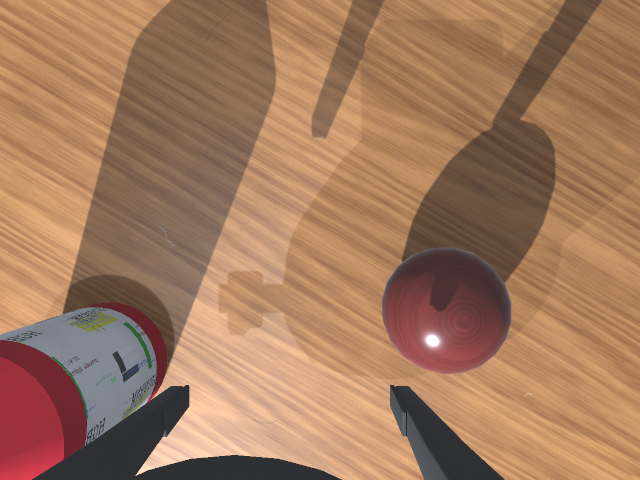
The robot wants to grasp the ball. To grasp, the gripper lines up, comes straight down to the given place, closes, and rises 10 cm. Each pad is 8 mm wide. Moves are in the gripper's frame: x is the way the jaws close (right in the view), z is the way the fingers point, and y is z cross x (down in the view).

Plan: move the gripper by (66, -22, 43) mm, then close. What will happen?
It's held firmly, and lifts cleanly.

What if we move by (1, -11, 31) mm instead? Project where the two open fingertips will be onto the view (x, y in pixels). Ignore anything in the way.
(214, 340) and (381, 340)

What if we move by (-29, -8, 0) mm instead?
(103, 372) and (304, 372)

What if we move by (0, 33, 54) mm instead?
(223, 424) and (371, 424)

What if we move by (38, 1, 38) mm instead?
(302, 364) and (463, 364)

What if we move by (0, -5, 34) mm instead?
(212, 354) and (377, 353)

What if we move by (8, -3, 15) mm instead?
(222, 373) and (405, 372)

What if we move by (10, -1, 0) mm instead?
(217, 393) and (417, 393)
